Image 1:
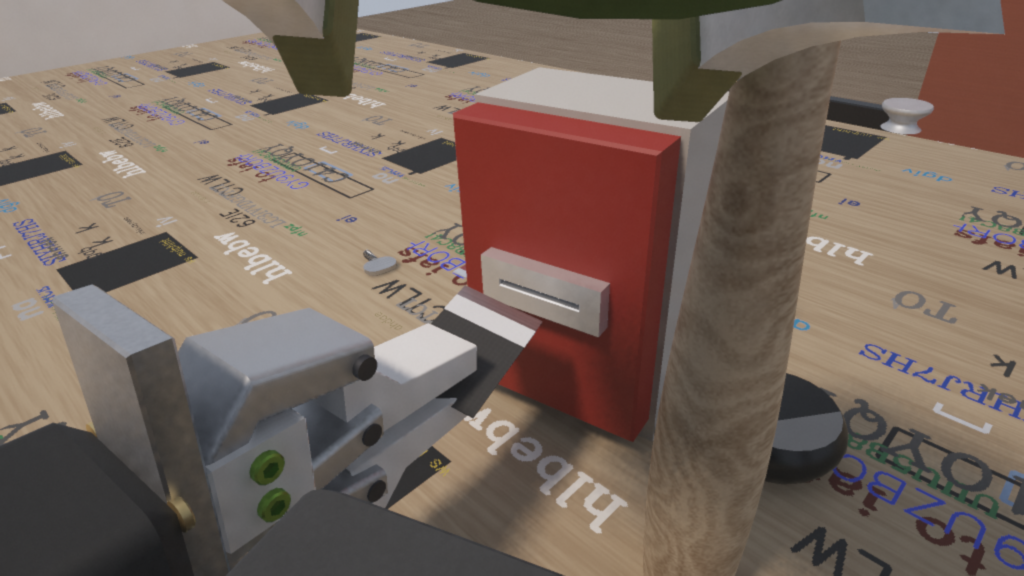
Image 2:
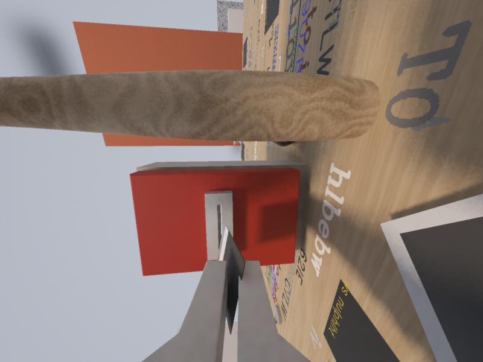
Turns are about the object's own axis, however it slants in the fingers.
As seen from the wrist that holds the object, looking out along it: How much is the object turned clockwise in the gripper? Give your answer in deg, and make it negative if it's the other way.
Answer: 11
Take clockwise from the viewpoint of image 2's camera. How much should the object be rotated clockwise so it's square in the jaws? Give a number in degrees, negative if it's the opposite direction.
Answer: -11
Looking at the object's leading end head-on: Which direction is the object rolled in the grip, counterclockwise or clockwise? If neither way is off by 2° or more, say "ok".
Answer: counterclockwise
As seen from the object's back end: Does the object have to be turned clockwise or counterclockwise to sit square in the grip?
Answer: counterclockwise
